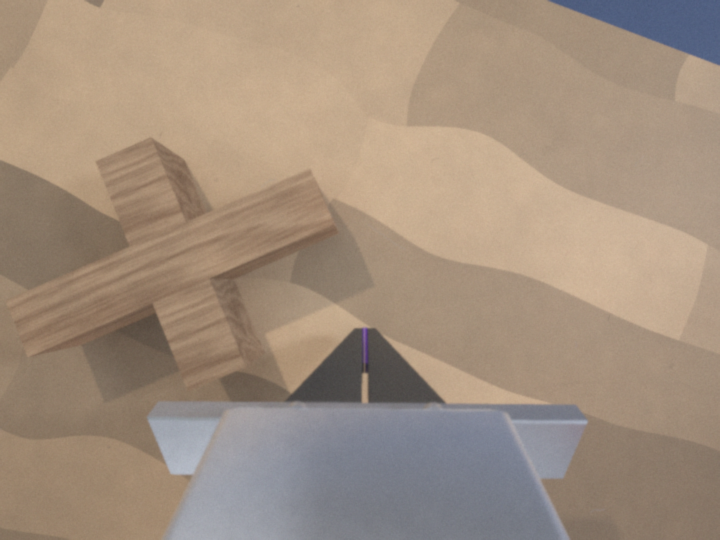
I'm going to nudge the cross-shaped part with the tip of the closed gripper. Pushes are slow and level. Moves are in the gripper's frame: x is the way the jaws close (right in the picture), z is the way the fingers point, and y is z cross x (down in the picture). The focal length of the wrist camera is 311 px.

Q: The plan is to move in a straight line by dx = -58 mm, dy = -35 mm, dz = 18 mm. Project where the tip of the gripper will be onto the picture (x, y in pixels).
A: [230, 239]

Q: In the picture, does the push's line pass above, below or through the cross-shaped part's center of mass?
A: Above it

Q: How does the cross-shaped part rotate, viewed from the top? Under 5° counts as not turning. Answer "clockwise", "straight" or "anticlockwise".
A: anticlockwise
